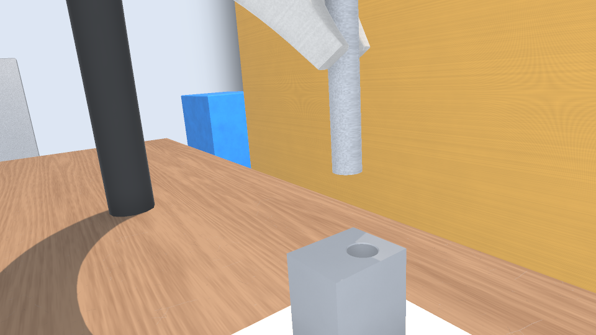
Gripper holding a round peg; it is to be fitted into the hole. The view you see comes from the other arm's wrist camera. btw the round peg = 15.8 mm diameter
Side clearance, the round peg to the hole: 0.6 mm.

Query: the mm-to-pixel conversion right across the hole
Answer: 1.9
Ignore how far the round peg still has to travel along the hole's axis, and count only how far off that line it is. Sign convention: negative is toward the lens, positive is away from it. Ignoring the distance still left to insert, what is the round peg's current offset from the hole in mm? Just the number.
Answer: 5.3
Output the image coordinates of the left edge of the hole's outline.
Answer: (346, 249)
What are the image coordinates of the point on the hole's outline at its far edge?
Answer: (361, 242)
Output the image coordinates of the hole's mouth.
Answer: (362, 249)
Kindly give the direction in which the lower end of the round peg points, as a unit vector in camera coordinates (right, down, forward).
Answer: [0.06, 0.97, 0.24]
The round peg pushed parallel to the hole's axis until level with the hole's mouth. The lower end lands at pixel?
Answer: (349, 245)
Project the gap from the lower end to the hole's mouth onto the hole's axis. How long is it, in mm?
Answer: 43.3 mm
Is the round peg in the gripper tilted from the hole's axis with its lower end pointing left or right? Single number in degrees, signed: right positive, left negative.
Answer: 0
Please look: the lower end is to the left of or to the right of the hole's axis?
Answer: Left
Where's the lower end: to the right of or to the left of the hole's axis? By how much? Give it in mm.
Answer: Left, 6.8 mm
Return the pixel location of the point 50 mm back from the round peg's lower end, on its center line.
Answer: (343, 74)
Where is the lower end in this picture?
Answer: (347, 171)
